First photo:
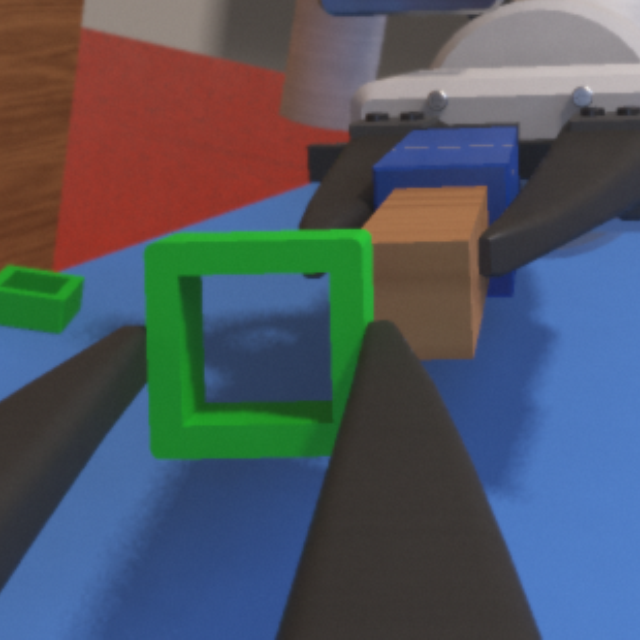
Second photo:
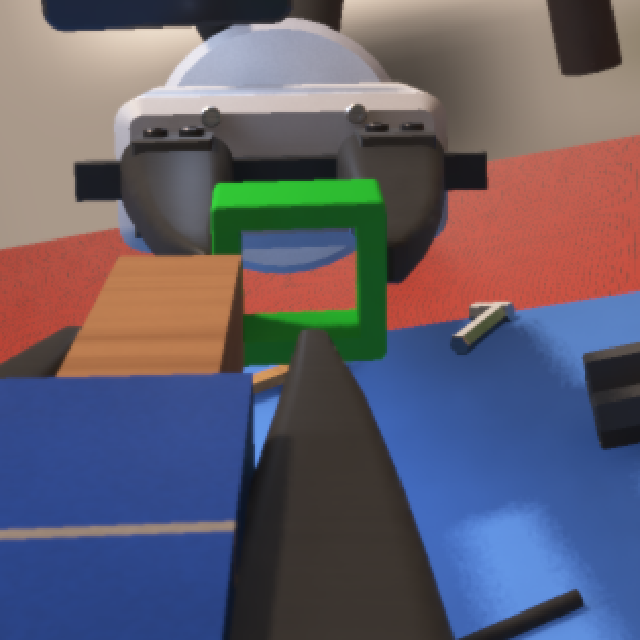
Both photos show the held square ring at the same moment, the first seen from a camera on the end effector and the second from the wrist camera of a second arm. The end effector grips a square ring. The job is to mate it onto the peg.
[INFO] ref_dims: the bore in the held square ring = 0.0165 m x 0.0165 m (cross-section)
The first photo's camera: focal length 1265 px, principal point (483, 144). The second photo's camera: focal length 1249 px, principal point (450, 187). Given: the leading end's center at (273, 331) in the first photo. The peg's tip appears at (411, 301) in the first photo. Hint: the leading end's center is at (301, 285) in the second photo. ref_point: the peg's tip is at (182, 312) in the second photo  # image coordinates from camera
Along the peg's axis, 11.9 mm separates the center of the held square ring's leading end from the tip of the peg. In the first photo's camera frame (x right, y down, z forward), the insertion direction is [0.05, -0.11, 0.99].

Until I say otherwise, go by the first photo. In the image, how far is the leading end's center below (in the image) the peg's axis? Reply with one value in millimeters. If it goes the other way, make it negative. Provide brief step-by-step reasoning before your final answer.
Leading end at (273, 331), peg at (411, 301)
Gap along the axis ≈ 11.9 mm
Pushed straight on, it lands at (293, 308)
Its miss has a component of 7.9 px toward the bottom of the picture
Scale that way ≈ 7.75 px/mm
Offset = 7.9 / 7.75 = 1.0 mm
Answer: +1.0
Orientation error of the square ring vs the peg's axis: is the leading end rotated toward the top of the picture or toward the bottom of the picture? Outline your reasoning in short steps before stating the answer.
Leading end at (273, 331)
10 mm back along its center line: (256, 348)
If it were straight, that would be at (253, 354)
The difference has a component of 6.3 px toward the top of the picture
At about 8.91 px/mm, that's 6.3 / 8.91 = 0.7 mm
Its rear end leans asin(0.7 / 10) = 4° that way, so its leading end points toward the bottom of the picture
Answer: Down
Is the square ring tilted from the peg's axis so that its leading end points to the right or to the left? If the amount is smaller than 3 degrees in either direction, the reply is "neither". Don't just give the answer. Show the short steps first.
Leading end at (273, 331)
10 mm back along its center line: (256, 348)
If it were straight, that would be at (253, 354)
The difference has a component of 2.9 px to the right
At about 9.03 px/mm, that's 2.9 / 9.03 = 0.3 mm
Its rear end leans asin(0.3 / 10) = 2° that way, so its leading end points to the left
Answer: neither
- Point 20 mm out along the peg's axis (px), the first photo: (392, 342)
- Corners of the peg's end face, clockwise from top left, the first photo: (348, 243), (468, 240), (473, 358), (354, 361)
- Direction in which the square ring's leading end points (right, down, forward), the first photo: [0.02, -0.03, 1.00]
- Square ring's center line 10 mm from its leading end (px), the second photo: (299, 260)
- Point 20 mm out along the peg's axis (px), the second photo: (195, 267)
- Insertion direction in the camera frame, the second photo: [0.11, 0.23, -0.97]
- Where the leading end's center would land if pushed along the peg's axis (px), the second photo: (300, 313)
